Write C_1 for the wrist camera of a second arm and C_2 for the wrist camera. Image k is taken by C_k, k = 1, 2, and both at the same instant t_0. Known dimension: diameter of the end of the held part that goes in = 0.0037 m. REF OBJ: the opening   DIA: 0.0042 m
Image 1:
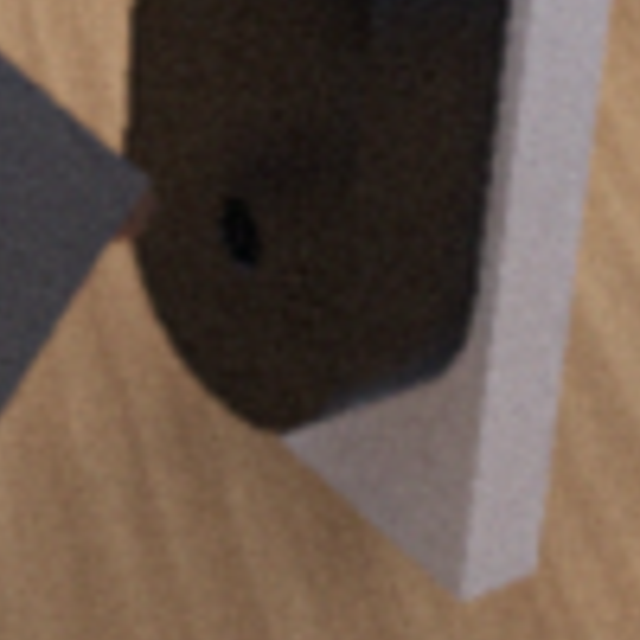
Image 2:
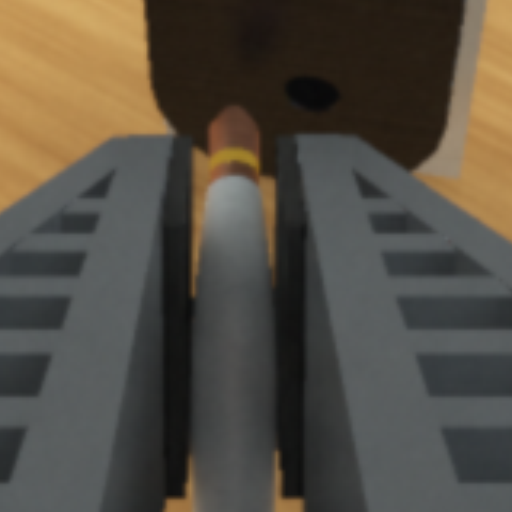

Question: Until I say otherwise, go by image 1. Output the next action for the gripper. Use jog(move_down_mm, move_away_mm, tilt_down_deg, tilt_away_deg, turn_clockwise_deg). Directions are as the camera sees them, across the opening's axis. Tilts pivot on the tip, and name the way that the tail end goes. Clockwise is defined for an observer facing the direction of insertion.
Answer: jog(3.3, -4.5, 2, 15, 0)
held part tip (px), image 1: (146,202)
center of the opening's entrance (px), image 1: (238,233)
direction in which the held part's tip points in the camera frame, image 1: [0.61, -0.10, 0.79]
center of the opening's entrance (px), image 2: (311,94)
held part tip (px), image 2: (233,113)
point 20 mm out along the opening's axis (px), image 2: (266,316)
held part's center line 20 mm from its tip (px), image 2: (233,313)
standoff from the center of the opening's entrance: 2.8 mm
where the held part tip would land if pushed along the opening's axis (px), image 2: (240,84)
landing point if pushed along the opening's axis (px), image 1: (186,191)
